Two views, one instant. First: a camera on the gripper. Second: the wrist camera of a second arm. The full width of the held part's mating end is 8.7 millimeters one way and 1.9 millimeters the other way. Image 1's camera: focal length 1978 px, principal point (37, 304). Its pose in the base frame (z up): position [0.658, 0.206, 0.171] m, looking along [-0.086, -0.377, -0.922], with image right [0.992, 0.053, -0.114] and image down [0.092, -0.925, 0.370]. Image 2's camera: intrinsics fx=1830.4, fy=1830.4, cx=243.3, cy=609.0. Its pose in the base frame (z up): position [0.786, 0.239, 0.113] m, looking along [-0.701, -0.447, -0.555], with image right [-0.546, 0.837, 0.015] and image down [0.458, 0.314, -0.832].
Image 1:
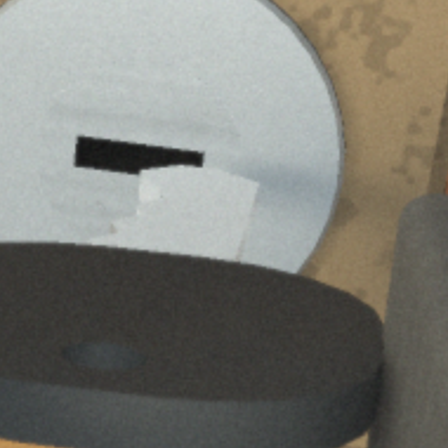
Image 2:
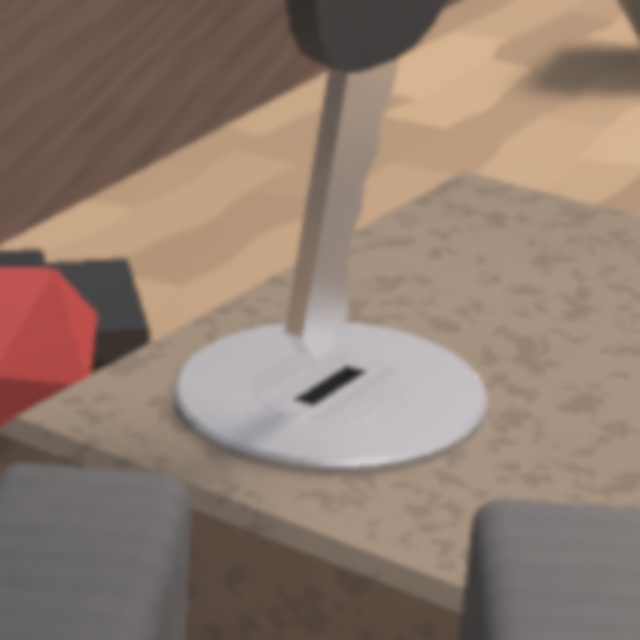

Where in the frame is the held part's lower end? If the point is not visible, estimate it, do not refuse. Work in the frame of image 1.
(197, 180)

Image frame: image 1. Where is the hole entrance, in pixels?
(138, 159)

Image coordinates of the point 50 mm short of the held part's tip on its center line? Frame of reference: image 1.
(92, 405)

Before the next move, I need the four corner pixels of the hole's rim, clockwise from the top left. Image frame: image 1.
(77, 134), (204, 152), (200, 183), (73, 166)

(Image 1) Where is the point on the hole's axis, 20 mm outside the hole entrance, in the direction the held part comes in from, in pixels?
(117, 255)

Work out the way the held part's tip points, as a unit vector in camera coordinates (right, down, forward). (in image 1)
[0.17, -0.26, 0.95]

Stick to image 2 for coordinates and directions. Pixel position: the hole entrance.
(330, 385)

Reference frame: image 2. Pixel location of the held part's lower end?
(313, 351)

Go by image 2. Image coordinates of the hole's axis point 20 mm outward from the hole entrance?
(339, 180)

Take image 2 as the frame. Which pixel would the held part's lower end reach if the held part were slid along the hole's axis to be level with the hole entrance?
(311, 405)

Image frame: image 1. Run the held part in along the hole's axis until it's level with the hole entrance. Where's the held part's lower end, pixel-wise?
(200, 156)

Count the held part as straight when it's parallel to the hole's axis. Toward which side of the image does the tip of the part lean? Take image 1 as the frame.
Right

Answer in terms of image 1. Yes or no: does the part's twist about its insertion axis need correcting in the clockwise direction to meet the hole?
Yes

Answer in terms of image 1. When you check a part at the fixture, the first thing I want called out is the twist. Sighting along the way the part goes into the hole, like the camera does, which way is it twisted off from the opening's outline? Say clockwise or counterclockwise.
counterclockwise

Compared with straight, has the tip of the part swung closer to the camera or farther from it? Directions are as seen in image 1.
farther

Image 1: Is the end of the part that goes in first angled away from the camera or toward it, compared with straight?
away

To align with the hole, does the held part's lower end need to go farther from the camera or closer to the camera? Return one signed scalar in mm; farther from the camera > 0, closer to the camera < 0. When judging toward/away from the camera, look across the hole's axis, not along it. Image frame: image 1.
1.0

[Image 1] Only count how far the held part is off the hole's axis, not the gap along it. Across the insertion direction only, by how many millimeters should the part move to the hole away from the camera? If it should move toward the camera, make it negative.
+1.0 mm
